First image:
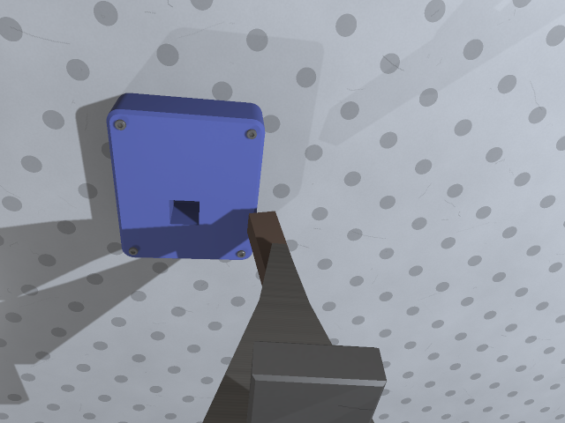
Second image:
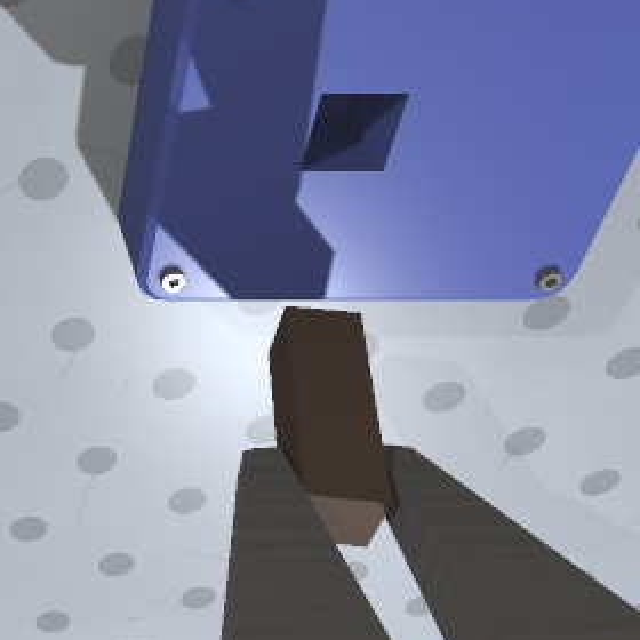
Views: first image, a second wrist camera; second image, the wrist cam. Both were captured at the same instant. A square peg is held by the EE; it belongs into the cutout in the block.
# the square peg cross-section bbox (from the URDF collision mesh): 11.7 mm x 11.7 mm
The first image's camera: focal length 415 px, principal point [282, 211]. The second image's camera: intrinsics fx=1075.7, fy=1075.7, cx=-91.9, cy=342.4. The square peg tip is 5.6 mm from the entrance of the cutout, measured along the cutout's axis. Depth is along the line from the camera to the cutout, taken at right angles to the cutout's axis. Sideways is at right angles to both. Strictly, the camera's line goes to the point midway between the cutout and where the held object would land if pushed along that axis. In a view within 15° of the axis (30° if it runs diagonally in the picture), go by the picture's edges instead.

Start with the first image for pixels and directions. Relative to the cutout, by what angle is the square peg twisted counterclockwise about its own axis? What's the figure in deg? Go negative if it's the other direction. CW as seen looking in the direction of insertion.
1
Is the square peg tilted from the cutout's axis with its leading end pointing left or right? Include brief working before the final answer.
Leading end at [260, 221]
10 mm back along its center line: [266, 238]
If it were straight, that would be at [262, 235]
The difference has a component of 4.1 px right
At about 2.35 px/mm, that's 4.1 / 2.35 = 1.7 mm
Its tail end leans asin(1.7 / 10) = 10° that way, so its leading end points left
Answer: left
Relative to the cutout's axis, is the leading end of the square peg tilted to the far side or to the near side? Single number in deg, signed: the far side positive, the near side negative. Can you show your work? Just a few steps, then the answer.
Leading end at [260, 221]
10 mm back along its center line: [266, 238]
If it were straight, that would be at [262, 235]
The difference has a component of 3.2 px to the far side
At about 1.86 px/mm, that's 3.2 / 1.86 = 1.7 mm
Its tail end leans asin(1.7 / 10) = 10° that way, so its leading end points to the near side
Answer: -10
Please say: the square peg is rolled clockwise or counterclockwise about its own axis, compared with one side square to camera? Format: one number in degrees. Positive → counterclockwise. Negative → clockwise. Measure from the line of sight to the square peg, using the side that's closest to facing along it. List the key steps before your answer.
Across its leading end, its midline runs from [247, 222] to [273, 220]
Square to the camera, that would run from [248, 225] to [273, 217]
So it's rolled about 17° clockwise
Answer: -17
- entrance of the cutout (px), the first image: [184, 212]
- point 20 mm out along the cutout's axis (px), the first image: [180, 241]
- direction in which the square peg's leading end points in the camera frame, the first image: [-0.26, -0.70, 0.67]
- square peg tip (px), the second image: [313, 333]
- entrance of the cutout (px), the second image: [353, 133]
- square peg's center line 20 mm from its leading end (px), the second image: [325, 431]
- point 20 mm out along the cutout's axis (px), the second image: [404, 205]
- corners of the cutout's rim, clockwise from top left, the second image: [321, 93], [409, 93], [383, 171], [299, 171]
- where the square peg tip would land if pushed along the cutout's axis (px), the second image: [303, 312]
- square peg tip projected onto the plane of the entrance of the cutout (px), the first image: [260, 214]
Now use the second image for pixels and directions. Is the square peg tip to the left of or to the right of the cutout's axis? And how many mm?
19.7 mm left
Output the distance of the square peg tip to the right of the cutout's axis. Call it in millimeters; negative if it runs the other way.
-19.7
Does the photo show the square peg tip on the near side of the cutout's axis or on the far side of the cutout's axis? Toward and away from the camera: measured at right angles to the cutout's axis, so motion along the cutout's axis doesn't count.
far side
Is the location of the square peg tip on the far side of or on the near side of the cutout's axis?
far side
